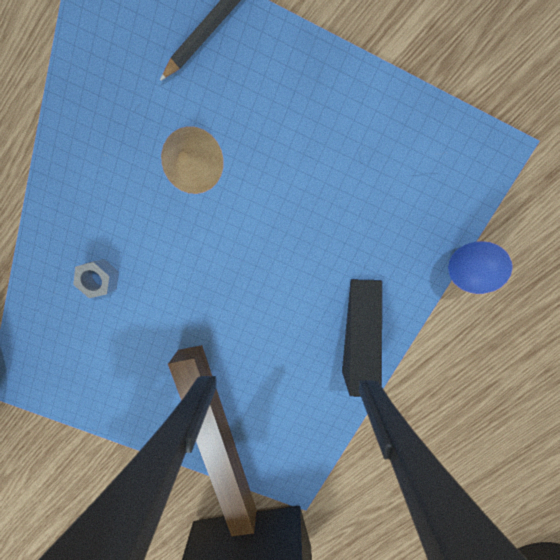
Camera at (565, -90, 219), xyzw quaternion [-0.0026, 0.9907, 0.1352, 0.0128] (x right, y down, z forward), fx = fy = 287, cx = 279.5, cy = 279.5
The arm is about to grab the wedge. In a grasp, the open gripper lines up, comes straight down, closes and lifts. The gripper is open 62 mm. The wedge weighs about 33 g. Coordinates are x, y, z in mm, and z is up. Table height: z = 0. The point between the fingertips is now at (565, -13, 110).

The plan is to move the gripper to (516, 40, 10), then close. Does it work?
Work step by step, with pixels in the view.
Open fingertips: (308, 364) and (384, 366)
Their height above the table: 10 mm
Way in: clear.
The fingers overlap it by 20 mm from their tips.
Width at the pads: 24 mm
Once gripped, the pads press on it about 5° from head-on.
Weight: about 33 g
Center of mass: (362, 347), 18 mm horizontally from the middle of where it's gripped
The pads can hold that.
Answer: Yes.

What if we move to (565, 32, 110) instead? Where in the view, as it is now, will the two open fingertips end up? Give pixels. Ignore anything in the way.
(220, 463) and (350, 467)

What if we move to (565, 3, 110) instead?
(218, 412) and (356, 416)
